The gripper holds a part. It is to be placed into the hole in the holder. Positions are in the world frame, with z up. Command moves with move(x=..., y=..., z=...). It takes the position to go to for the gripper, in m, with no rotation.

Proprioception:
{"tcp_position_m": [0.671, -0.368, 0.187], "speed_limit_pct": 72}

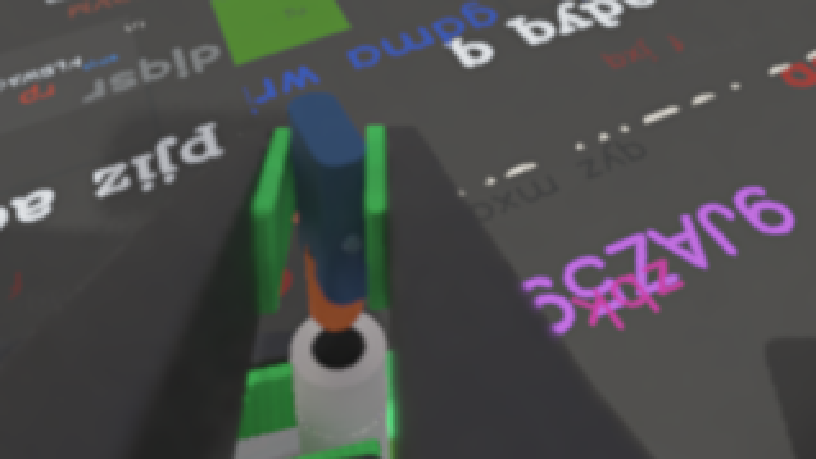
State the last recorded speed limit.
72%
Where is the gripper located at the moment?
[0.671, -0.368, 0.187]
